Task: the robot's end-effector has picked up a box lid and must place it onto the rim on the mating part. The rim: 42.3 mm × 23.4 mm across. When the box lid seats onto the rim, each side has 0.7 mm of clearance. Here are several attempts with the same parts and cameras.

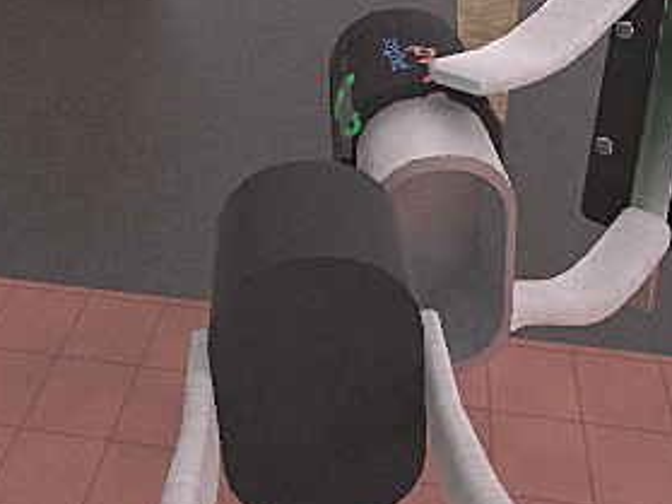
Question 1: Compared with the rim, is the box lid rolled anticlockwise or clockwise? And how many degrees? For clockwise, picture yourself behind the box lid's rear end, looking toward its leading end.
1° anticlockwise
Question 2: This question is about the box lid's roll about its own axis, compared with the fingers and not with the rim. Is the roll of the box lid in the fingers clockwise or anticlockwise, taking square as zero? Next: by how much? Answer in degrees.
0°
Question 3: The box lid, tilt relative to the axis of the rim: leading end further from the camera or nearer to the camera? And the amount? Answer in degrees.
1° nearer
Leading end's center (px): [312, 288]
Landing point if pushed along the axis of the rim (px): [311, 284]

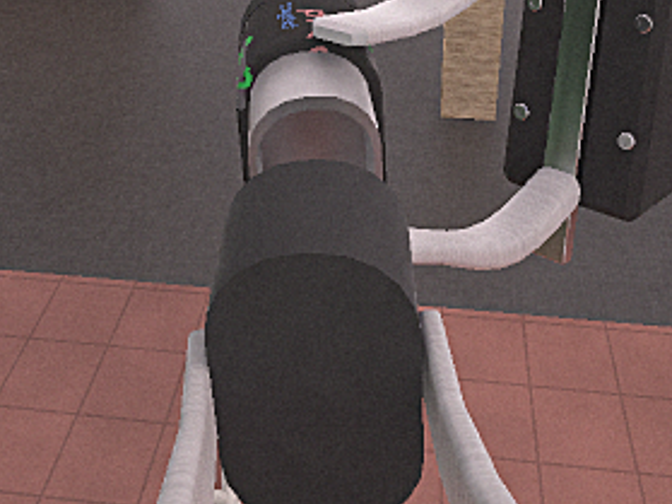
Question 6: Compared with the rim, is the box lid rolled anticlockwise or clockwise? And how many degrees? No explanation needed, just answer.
0°
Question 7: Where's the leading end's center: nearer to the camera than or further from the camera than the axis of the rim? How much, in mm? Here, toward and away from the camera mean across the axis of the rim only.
2.4 mm further
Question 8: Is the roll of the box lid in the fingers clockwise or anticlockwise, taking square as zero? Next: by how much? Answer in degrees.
0°
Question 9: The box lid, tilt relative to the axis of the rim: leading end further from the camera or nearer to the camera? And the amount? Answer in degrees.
0°
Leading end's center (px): [320, 288]
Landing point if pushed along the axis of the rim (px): [314, 215]

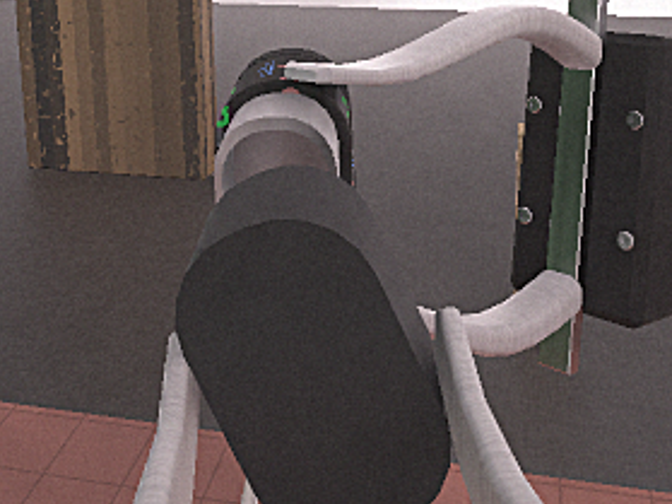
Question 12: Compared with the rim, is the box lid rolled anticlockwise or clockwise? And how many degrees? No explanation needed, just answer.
22° anticlockwise
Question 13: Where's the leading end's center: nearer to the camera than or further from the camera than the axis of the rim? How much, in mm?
0.5 mm further
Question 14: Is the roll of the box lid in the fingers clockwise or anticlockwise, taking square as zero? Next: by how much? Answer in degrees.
21° anticlockwise
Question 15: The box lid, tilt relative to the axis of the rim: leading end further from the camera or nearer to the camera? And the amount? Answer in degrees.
0°
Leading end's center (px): [318, 305]
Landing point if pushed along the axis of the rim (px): [323, 233]

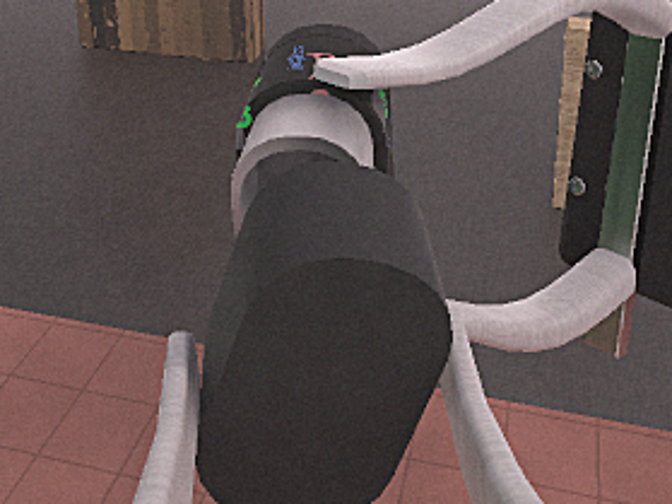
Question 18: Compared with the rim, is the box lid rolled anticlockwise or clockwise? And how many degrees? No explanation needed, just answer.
22° clockwise
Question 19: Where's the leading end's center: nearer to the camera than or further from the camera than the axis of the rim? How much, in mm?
0.6 mm nearer
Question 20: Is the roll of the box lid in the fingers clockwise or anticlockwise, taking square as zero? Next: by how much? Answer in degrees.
22° clockwise
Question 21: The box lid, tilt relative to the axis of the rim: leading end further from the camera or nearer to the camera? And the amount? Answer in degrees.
5° nearer
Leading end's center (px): [312, 287]
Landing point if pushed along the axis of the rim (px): [318, 250]

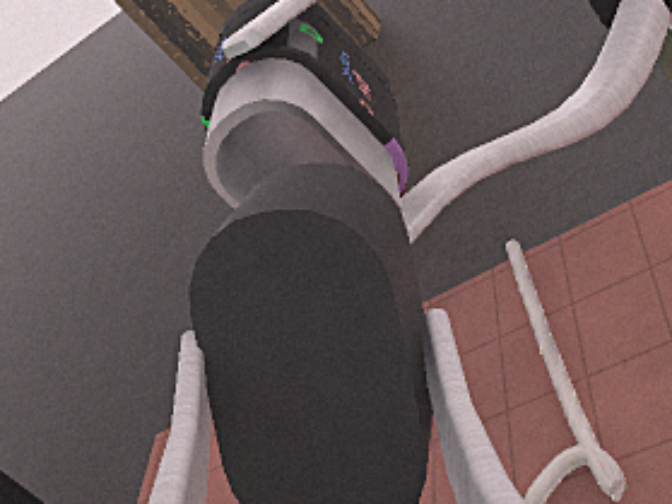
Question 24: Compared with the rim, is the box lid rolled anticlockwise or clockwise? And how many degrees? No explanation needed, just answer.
29° clockwise
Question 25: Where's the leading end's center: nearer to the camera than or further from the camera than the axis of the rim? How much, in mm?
5.4 mm further
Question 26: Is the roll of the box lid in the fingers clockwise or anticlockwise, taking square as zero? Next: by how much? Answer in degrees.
7° anticlockwise
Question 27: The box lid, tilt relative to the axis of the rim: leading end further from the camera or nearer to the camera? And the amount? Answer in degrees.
13° further
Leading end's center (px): [333, 308]
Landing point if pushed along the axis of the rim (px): [330, 220]

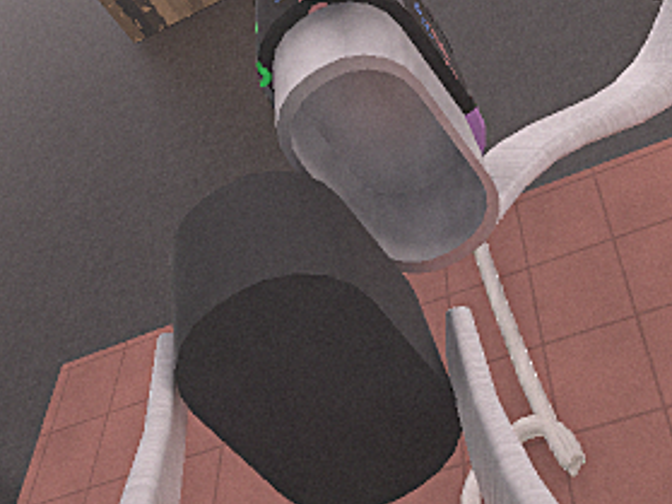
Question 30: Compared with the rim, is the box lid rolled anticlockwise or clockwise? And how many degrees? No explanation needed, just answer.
1° clockwise
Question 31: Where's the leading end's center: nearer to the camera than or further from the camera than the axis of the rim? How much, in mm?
17.3 mm further
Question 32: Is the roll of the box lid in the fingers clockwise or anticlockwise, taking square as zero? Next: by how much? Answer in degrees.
29° anticlockwise
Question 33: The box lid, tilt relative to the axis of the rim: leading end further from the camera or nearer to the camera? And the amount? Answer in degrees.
1° nearer
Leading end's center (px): [300, 286]
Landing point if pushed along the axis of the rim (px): [299, 277]
